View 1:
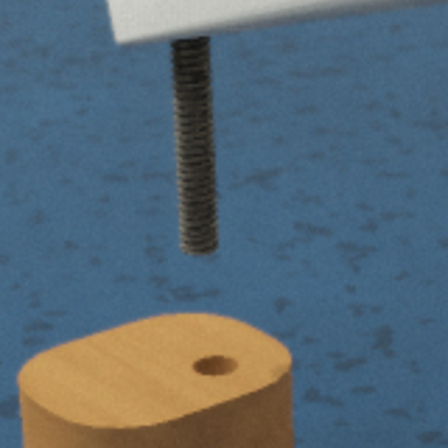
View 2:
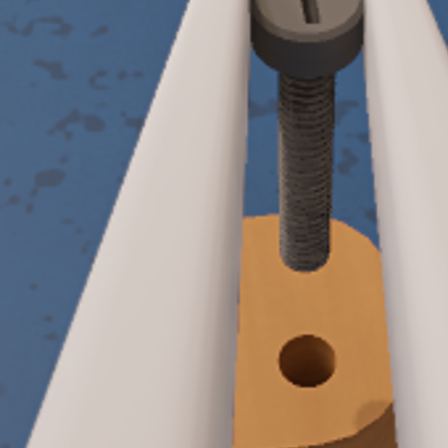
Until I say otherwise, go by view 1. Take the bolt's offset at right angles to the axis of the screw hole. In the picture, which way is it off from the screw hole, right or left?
left
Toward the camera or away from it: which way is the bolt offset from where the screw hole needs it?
Away
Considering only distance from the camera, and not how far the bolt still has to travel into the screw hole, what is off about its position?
It is too far from the camera
